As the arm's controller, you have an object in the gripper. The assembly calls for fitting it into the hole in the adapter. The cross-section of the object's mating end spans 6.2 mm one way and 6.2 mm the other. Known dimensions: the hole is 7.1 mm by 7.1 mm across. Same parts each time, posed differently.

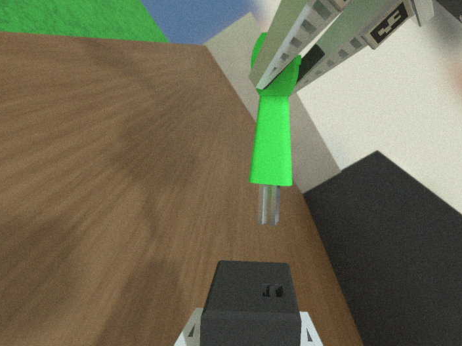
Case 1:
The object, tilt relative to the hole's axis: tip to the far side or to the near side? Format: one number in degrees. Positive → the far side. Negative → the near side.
0.0
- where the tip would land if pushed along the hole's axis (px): (265, 277)
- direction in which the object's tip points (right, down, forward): [-0.04, 1.00, 0.07]

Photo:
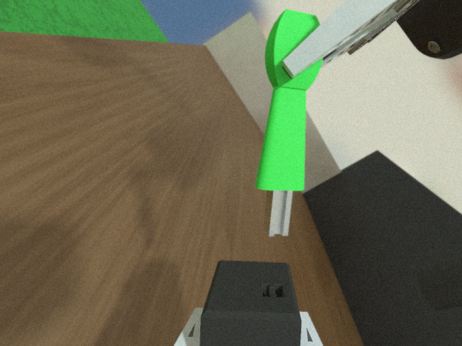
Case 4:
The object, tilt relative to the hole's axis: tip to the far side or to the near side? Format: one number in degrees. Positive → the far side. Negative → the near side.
2.3
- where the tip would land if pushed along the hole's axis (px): (272, 296)
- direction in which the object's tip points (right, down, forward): [-0.09, 0.99, 0.11]

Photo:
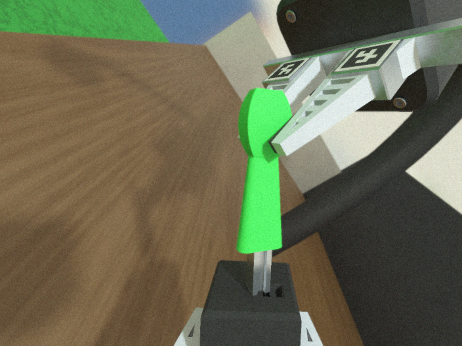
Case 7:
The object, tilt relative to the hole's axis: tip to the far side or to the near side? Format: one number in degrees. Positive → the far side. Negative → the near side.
0.0
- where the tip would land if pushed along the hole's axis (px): (257, 289)
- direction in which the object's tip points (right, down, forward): [-0.04, 1.00, 0.07]

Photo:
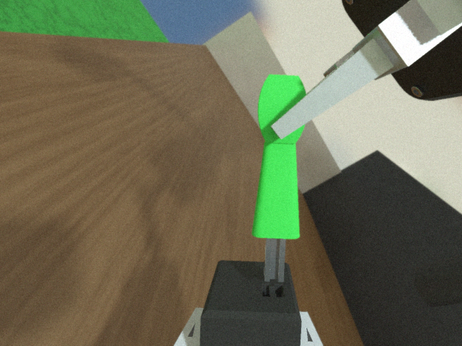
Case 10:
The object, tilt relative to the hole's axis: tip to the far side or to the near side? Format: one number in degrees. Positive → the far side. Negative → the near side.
0.0
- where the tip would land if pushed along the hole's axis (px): (272, 290)
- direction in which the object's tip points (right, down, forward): [-0.04, 1.00, 0.07]

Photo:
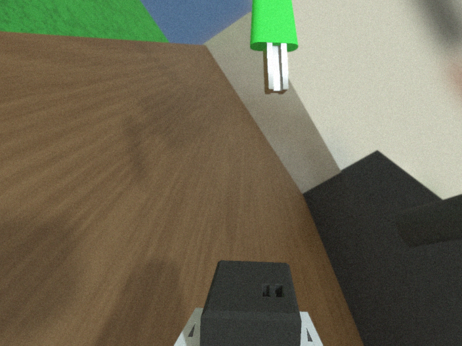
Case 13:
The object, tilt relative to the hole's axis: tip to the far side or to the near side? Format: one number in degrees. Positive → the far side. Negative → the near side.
-7.2
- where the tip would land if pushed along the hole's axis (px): (267, 290)
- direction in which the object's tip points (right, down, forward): [0.04, 1.00, -0.06]

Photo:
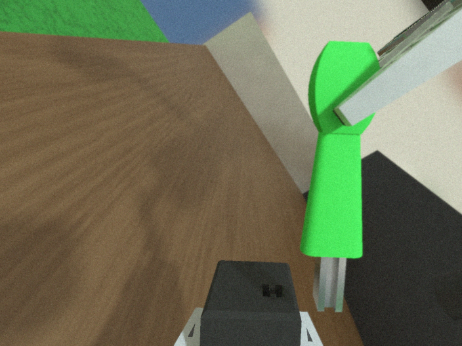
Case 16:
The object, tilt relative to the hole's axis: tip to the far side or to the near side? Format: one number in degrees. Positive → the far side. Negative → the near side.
1.9
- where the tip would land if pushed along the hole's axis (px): (324, 334)
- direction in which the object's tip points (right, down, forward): [-0.04, 0.99, 0.10]

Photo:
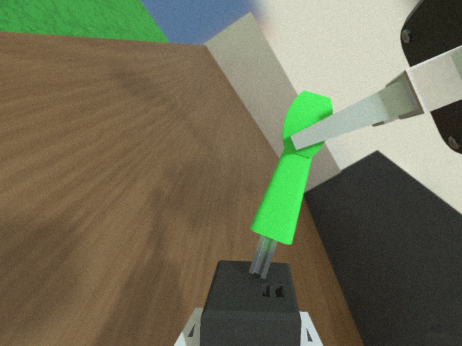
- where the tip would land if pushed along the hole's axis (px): (258, 278)
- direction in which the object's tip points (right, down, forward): [-0.30, 0.95, 0.07]

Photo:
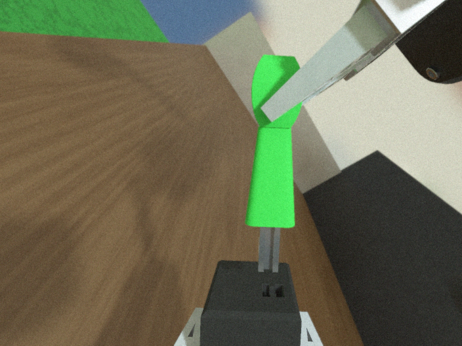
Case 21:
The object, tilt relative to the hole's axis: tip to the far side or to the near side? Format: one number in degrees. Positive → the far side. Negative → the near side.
0.7
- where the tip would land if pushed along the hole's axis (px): (266, 295)
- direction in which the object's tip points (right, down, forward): [-0.05, 1.00, 0.08]
